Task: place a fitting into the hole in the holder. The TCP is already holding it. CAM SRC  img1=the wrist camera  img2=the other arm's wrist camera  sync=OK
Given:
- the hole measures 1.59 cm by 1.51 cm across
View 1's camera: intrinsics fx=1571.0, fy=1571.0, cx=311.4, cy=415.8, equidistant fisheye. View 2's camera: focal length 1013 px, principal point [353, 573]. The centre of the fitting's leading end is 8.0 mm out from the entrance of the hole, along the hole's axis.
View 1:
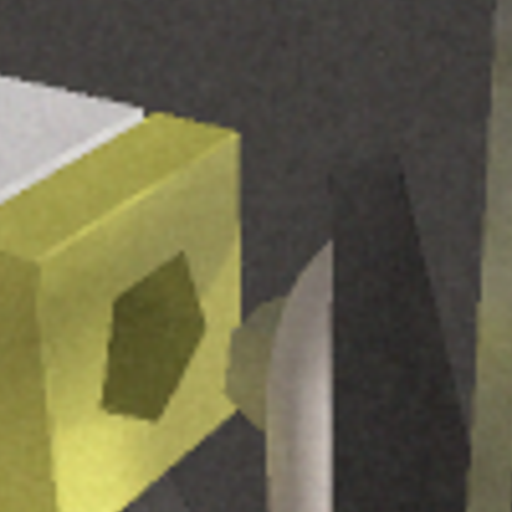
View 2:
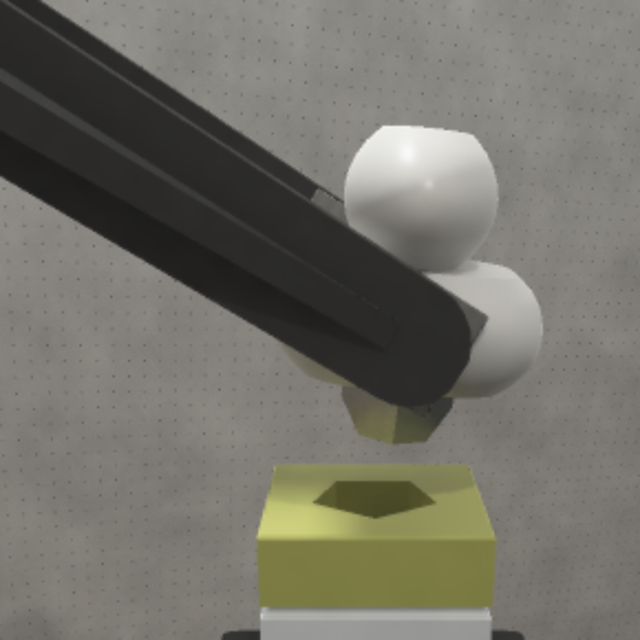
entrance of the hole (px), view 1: [153, 342]
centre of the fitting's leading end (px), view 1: [246, 355]
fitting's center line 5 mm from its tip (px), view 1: [300, 368]
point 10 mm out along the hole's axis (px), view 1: [251, 375]
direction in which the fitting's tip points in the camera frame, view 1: [-0.90, -0.23, 0.36]
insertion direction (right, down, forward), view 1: [-0.86, -0.29, 0.43]
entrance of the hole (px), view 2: [374, 496]
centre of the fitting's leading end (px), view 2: [392, 435]
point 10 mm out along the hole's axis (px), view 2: [374, 420]
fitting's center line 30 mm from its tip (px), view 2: [422, 181]
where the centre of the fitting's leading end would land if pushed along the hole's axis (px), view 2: [391, 496]
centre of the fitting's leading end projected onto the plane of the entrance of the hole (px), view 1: [168, 330]
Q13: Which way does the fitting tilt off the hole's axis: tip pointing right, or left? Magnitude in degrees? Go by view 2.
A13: left, 6°
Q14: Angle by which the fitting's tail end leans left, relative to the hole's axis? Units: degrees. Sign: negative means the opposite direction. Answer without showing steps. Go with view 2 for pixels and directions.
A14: -6
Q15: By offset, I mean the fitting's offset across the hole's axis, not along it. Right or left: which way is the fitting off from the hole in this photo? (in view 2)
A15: It's off to the right.
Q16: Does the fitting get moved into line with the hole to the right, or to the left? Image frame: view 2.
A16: left
